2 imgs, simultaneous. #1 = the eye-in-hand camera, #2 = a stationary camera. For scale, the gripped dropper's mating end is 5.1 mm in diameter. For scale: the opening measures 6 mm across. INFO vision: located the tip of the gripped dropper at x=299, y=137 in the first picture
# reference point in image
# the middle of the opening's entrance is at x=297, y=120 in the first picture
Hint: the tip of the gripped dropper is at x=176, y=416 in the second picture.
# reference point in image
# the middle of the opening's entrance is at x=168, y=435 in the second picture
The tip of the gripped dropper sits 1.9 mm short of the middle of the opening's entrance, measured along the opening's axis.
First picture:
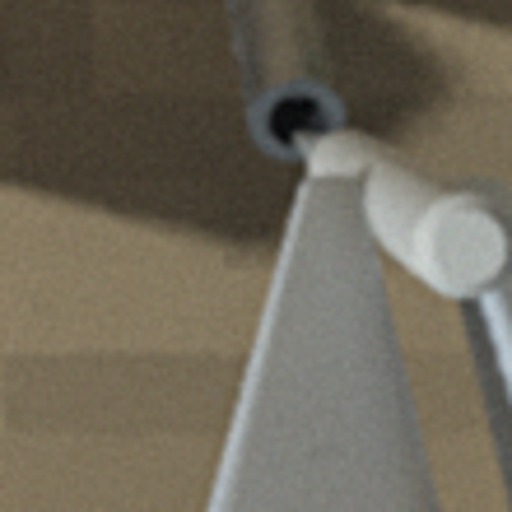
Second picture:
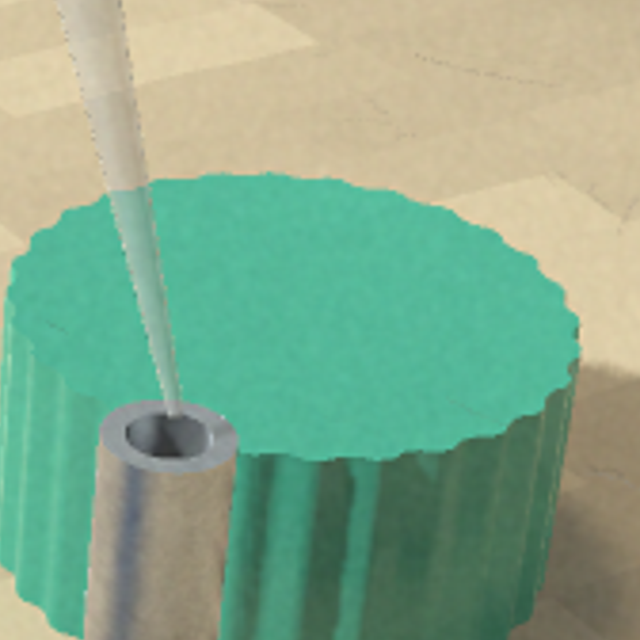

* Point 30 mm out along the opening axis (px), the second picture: x=206, y=29
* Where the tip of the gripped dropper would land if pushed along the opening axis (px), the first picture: x=296, y=126
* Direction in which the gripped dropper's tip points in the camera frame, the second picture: [0.21, 0.97, 0.14]
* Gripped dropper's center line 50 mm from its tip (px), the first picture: x=369, y=183
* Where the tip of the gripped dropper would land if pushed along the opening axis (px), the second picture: x=174, y=440
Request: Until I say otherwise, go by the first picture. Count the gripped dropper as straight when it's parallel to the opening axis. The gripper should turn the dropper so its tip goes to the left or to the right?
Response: So the tip goes to the right.
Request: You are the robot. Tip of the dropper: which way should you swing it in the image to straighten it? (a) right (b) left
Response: a
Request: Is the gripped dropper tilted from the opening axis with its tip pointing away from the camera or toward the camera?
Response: Away
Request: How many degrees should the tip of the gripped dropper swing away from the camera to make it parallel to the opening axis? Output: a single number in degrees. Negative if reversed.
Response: -27
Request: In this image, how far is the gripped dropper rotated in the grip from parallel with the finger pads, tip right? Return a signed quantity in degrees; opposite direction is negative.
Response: 1
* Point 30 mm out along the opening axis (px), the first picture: x=333, y=301
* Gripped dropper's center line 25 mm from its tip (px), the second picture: x=99, y=48
